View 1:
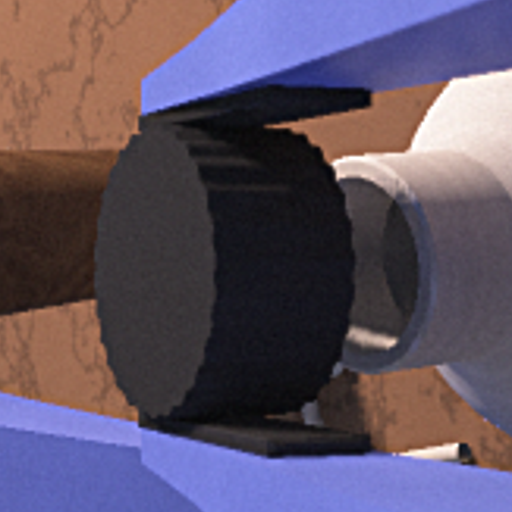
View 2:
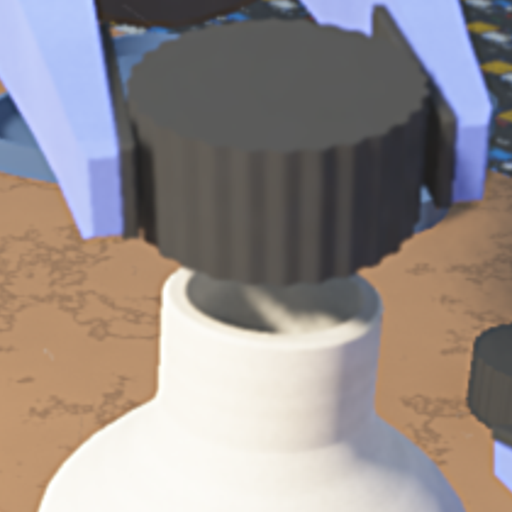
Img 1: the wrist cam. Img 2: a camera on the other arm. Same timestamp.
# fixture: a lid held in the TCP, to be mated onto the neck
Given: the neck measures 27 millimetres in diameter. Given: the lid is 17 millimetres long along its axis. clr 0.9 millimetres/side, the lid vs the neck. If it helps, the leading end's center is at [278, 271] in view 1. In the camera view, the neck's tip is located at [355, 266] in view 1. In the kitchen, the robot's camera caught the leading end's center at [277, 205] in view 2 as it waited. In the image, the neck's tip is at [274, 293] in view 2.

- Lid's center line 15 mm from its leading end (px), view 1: [162, 271]
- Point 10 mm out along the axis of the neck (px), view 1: [289, 273]
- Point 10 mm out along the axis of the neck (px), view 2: [279, 217]
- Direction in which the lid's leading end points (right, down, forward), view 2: [-0.02, 0.87, 0.50]
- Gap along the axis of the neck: 11.6 mm
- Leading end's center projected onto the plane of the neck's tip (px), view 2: [271, 293]
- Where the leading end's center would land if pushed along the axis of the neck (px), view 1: [355, 262]

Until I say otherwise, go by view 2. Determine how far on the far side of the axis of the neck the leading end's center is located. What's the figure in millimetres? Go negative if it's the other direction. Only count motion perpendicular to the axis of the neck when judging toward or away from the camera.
-0.1

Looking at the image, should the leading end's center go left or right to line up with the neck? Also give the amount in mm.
Right, 0.4 mm

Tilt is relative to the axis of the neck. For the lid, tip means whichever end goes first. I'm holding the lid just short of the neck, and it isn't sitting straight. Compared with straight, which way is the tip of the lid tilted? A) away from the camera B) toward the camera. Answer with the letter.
A

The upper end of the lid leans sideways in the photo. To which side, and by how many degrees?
Left, 3°

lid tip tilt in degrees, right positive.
3

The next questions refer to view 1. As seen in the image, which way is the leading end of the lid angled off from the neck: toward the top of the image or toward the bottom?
bottom
